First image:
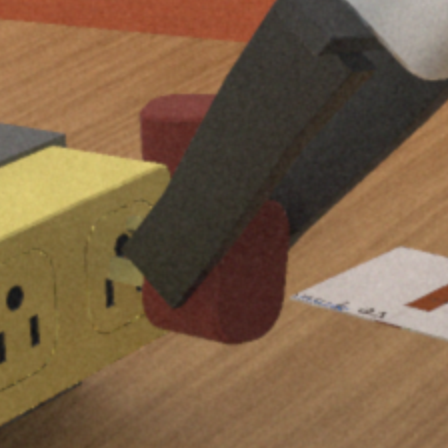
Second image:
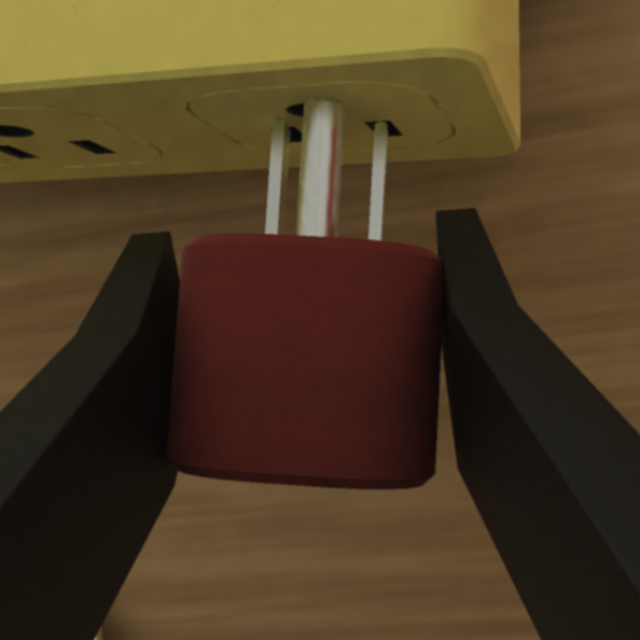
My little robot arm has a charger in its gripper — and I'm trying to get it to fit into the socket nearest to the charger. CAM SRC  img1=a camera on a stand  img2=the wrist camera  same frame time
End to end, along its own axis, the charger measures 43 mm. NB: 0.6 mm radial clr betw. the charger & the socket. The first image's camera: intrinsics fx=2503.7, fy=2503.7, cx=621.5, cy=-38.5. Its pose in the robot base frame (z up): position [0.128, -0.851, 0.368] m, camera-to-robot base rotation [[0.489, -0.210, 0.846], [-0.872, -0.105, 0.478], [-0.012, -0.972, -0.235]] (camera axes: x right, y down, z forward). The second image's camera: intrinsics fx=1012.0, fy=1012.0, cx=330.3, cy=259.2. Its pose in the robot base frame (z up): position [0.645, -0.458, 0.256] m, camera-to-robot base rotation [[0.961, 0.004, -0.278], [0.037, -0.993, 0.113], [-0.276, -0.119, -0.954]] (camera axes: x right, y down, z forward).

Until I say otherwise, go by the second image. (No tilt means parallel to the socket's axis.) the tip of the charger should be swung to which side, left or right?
left

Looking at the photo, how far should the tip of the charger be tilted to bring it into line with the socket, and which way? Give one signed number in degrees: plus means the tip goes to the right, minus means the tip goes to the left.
-3°

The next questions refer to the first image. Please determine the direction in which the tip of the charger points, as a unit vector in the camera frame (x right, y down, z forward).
[-0.86, -0.11, 0.50]

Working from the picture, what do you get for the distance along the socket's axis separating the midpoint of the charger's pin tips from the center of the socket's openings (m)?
0.0006

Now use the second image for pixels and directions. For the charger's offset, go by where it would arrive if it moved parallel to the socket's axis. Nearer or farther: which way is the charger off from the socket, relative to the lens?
Nearer

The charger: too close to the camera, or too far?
Too close

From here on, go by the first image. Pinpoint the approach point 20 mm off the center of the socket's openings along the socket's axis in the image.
(184, 278)

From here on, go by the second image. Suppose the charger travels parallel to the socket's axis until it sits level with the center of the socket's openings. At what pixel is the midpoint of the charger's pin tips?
(328, 110)

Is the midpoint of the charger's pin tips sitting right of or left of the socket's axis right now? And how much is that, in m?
0.0003 m right

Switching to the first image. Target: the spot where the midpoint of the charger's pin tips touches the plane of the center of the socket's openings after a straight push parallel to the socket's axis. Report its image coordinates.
(126, 245)

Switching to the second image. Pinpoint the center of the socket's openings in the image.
(326, 122)

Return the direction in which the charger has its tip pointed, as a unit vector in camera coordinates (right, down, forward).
[0.06, -0.99, 0.11]

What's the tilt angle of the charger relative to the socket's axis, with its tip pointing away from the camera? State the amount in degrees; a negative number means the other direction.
-1

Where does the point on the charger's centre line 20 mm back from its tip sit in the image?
(318, 278)

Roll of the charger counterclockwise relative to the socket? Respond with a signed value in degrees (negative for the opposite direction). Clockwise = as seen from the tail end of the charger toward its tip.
-12

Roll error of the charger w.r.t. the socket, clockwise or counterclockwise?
Clockwise

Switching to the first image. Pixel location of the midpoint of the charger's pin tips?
(128, 245)

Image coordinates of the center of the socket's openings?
(123, 266)

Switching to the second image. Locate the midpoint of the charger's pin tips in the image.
(328, 115)

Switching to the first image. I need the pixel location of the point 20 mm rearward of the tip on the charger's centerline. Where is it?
(186, 258)

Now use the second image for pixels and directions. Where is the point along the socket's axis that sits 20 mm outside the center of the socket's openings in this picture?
(325, 278)
